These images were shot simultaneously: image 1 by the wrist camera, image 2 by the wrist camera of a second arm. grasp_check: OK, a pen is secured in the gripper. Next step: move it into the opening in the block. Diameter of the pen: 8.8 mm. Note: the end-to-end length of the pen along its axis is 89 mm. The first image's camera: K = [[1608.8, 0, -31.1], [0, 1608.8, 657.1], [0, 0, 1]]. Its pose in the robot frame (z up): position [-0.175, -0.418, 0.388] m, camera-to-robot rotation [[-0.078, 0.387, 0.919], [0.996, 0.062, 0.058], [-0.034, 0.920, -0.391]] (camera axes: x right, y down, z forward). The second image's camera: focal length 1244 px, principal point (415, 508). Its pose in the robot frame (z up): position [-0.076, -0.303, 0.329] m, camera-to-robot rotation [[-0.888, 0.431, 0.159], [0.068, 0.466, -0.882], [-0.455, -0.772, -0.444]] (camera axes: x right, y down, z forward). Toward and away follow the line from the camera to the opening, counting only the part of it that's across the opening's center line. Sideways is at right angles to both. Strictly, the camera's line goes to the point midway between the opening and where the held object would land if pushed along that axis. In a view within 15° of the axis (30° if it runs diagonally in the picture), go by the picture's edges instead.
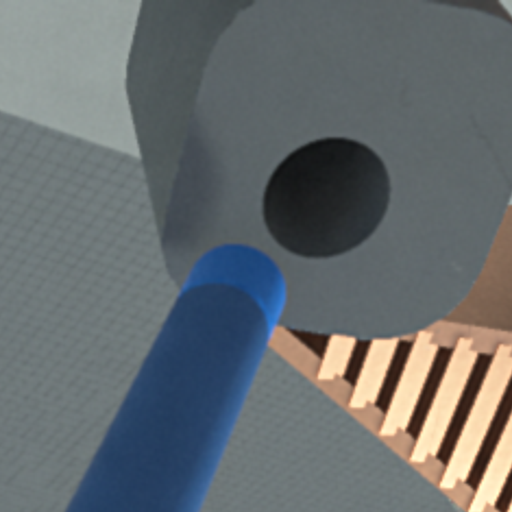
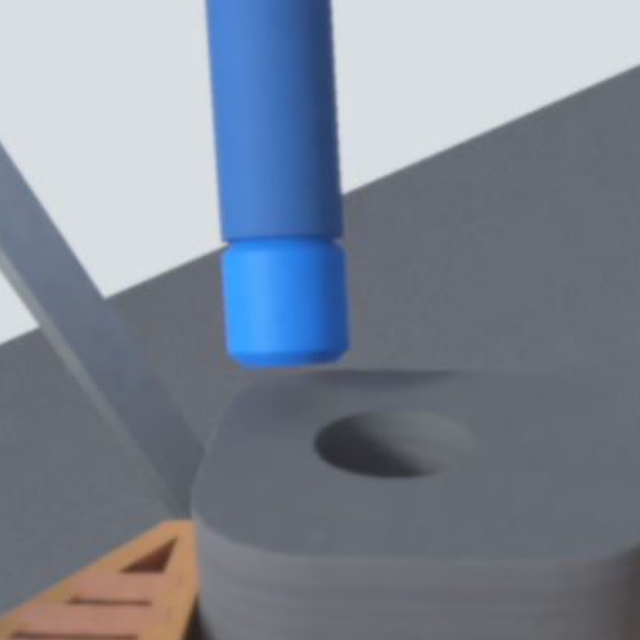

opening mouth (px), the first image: (326, 199)
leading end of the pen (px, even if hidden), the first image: (238, 285)
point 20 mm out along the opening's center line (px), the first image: (371, 304)
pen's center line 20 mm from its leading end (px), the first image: (188, 393)
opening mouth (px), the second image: (394, 442)
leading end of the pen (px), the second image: (290, 363)
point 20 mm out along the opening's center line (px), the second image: (395, 147)
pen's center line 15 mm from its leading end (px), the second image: (277, 150)
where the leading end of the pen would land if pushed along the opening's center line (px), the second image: (291, 405)
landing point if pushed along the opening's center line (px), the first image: (233, 269)
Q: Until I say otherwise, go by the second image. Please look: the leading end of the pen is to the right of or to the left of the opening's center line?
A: left
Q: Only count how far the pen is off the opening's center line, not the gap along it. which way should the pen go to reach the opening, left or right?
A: right
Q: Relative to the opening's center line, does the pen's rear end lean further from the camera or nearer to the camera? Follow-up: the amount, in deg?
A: 19° further
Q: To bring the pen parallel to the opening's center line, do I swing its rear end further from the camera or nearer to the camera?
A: nearer
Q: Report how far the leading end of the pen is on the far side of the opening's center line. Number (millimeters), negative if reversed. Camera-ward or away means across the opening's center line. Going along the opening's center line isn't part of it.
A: +7
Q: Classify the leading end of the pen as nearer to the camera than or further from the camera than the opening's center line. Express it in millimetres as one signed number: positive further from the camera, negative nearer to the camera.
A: +7
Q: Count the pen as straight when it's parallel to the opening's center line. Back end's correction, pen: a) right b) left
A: a
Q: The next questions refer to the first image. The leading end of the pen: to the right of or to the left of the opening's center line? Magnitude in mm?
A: 10 mm left
